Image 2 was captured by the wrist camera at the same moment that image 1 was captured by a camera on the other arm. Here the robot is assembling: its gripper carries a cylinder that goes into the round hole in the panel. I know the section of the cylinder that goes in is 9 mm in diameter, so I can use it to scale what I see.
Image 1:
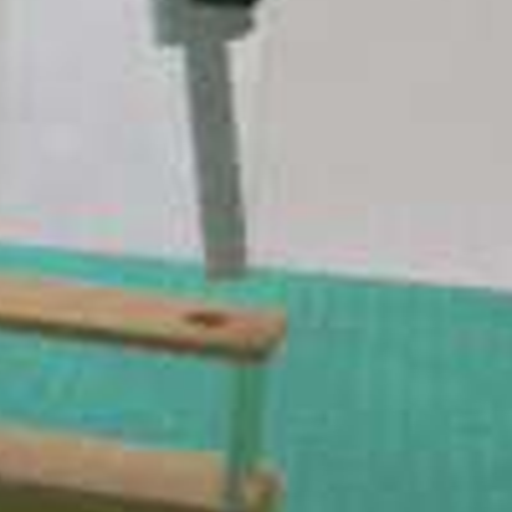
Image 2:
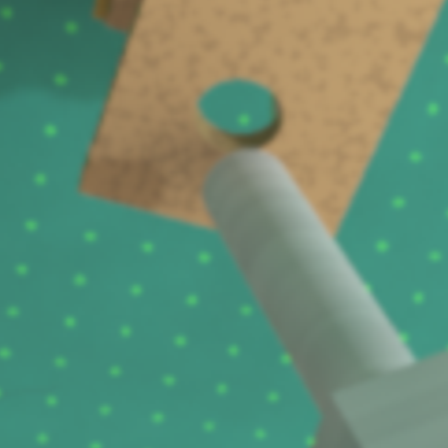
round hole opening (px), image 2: (239, 116)
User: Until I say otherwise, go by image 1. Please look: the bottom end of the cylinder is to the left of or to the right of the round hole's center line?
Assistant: right
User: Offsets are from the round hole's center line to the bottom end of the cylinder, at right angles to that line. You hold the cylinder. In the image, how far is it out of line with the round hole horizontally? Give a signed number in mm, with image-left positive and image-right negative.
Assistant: -3.6 mm
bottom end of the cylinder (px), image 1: (228, 281)
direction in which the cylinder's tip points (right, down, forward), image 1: [0.10, 0.96, 0.24]
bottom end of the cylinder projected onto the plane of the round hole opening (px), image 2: (245, 146)
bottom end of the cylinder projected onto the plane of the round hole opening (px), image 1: (225, 318)
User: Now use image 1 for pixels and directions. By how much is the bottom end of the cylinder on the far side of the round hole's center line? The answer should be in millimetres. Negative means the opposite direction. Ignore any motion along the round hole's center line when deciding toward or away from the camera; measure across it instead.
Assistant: 1.2
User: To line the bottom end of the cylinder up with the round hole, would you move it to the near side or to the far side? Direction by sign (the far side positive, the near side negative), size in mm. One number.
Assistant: -1.2
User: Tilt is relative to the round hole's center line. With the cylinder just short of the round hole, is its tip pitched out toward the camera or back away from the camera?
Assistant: Out toward the camera
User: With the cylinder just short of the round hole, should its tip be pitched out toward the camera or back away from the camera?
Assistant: Back away from the camera
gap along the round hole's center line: 7.9 mm
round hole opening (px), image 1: (207, 319)
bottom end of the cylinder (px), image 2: (245, 188)
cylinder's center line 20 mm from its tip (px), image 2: (305, 285)
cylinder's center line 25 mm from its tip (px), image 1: (215, 153)
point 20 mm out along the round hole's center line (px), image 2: (237, 230)
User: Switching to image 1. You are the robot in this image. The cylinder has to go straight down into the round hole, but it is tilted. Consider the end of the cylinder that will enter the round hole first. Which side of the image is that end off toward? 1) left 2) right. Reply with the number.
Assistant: 2
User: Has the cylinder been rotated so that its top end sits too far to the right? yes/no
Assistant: no
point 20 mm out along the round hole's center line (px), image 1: (213, 222)
